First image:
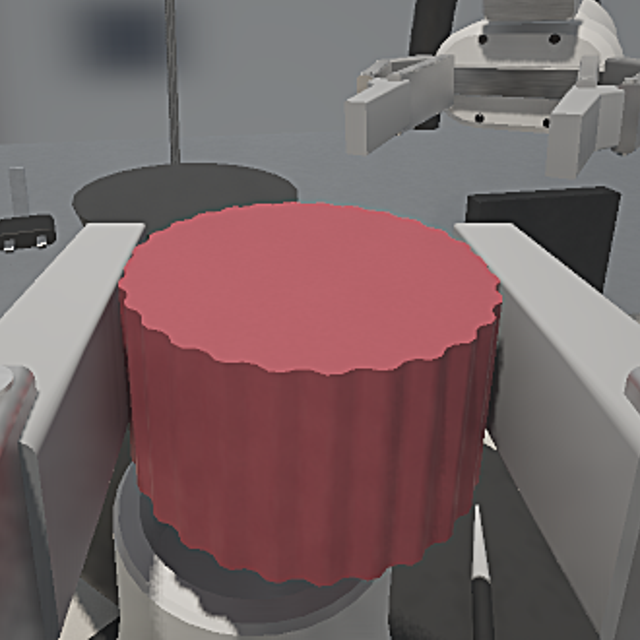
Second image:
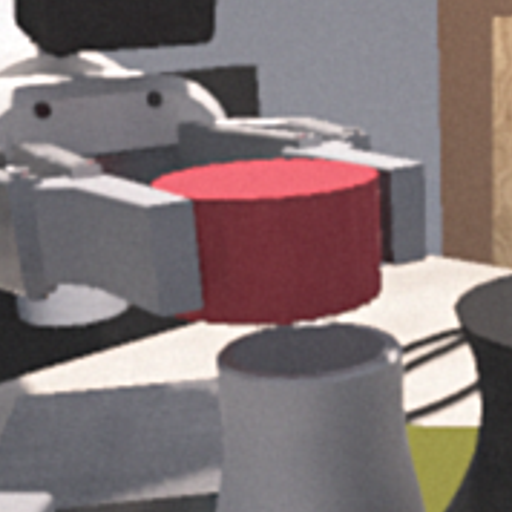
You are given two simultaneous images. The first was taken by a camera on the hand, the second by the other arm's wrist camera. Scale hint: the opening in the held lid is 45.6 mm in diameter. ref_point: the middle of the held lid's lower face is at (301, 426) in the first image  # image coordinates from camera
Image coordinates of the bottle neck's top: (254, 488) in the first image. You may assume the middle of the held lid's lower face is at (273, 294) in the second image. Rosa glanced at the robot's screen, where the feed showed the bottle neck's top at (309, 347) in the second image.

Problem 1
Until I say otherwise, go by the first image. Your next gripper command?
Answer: Move the held lid 7.2 mm left and 2.1 mm away from the camera. Then slide it straight on.
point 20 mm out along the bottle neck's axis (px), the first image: (254, 382)
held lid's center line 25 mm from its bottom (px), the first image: (305, 275)
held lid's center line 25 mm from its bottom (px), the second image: (265, 186)
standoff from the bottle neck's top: 14.0 mm
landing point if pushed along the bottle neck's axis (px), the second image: (278, 351)
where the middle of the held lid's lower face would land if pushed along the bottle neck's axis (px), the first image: (299, 500)
